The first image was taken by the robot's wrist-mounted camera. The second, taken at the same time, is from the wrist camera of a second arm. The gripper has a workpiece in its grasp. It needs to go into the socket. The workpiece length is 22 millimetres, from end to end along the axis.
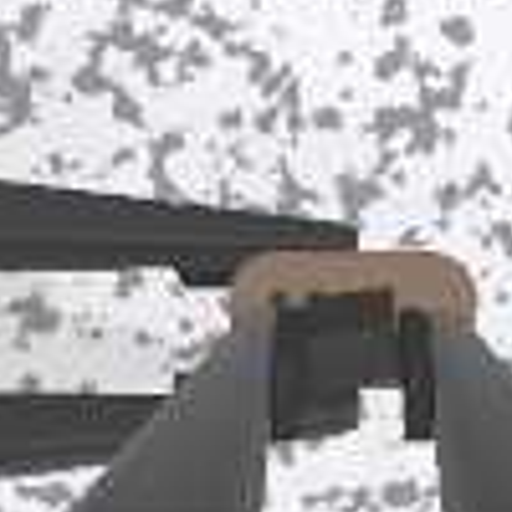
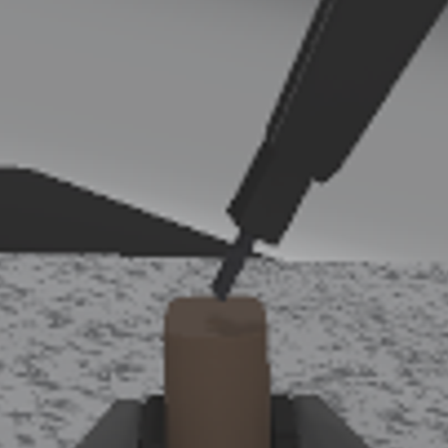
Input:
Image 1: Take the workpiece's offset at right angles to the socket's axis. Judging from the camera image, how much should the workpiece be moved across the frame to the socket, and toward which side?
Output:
5.3 mm toward the left
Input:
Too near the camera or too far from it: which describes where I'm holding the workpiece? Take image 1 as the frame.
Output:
Too near the camera.
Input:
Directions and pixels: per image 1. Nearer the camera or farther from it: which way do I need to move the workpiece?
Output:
Farther from it.
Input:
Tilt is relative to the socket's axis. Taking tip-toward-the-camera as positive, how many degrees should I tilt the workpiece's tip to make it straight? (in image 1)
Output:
29 degrees
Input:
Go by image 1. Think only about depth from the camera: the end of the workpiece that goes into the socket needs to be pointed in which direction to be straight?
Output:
Toward the camera
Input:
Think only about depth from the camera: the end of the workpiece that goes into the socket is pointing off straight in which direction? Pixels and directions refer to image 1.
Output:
Away from the camera
